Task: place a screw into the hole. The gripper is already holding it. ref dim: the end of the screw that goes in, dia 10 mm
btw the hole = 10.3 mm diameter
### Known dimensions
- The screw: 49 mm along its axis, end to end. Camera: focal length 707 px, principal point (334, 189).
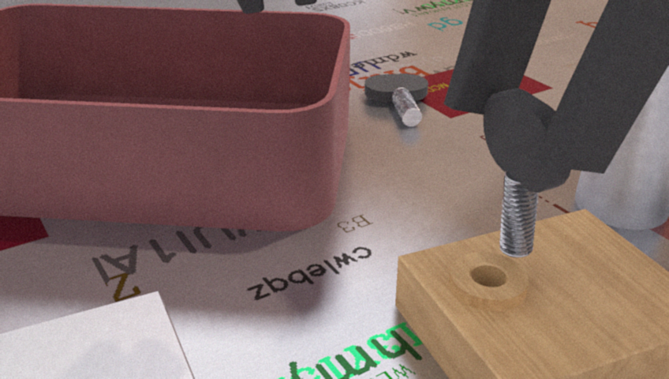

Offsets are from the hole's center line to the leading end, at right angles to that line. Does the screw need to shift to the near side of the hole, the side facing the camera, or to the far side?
near

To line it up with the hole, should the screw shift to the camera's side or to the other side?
the camera's side

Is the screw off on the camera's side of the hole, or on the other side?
the other side

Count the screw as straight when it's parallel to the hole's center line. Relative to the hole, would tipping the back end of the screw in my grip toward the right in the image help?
Yes

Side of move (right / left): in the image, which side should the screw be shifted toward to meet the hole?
Left

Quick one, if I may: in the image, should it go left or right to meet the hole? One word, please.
left

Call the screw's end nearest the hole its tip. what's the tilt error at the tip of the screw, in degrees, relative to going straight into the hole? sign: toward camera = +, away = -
-2.0°

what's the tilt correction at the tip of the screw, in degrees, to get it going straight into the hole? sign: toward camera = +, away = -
+2.0°

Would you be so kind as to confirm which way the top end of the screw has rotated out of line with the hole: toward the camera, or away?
Toward
